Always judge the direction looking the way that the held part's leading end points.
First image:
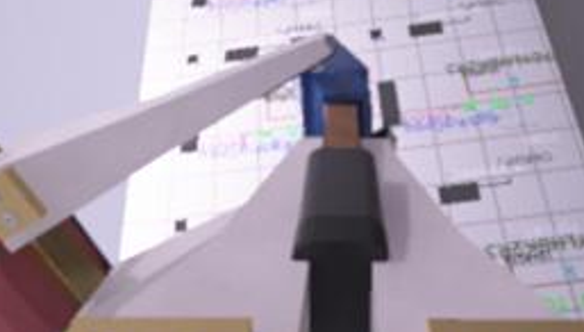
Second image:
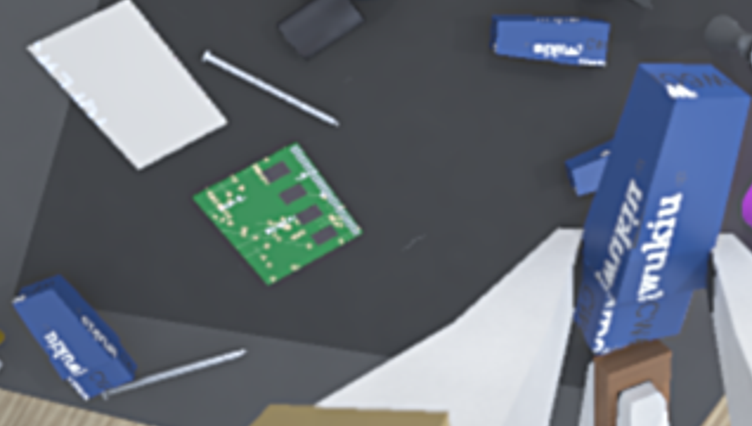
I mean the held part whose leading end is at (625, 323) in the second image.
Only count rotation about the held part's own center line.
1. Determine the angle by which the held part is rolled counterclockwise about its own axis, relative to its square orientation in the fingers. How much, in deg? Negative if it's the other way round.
+30
